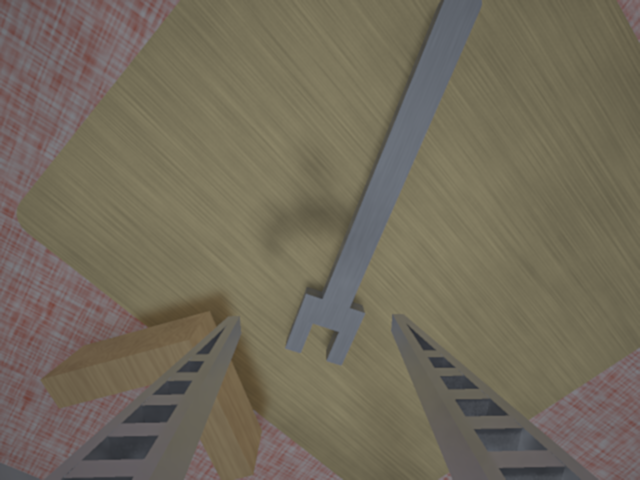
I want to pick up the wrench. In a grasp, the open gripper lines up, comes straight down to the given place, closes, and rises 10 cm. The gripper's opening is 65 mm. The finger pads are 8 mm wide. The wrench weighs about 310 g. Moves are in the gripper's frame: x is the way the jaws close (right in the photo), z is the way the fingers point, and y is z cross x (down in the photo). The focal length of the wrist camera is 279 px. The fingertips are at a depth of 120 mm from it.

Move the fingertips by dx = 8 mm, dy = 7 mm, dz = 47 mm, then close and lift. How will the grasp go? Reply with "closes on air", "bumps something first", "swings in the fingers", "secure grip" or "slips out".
swings in the fingers
